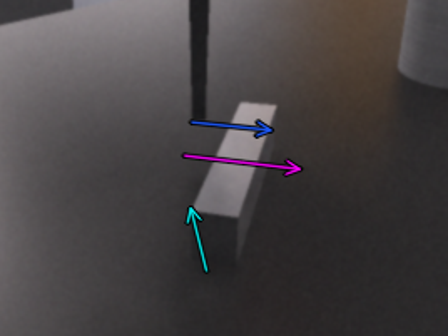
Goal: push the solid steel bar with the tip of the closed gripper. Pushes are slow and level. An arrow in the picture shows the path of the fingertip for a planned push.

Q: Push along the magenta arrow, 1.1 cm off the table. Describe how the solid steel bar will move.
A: It slides, and turns clockwise by about 40° (seen from above).
